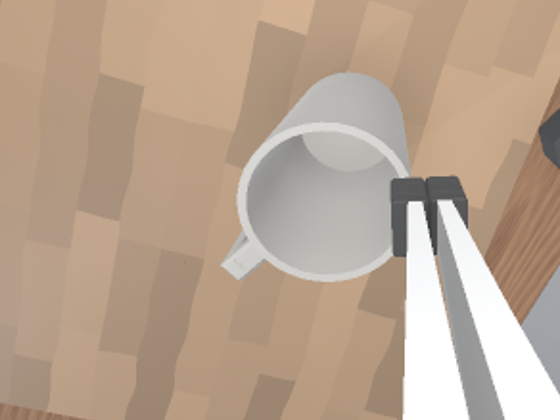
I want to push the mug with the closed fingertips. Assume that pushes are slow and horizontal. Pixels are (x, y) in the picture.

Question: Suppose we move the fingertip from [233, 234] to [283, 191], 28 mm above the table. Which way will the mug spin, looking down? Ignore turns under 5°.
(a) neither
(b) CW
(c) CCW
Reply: a
